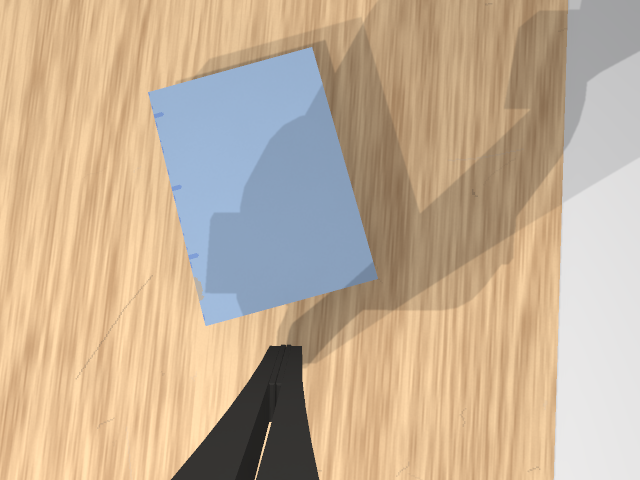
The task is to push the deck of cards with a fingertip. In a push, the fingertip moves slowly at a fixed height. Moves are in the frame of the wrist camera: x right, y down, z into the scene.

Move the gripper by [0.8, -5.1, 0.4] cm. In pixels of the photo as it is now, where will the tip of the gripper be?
[309, 216]

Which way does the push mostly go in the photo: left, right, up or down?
up

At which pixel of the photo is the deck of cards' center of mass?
[263, 188]

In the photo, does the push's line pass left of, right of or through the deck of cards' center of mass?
Right of it

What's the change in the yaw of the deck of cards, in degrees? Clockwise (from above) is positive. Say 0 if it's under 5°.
-15
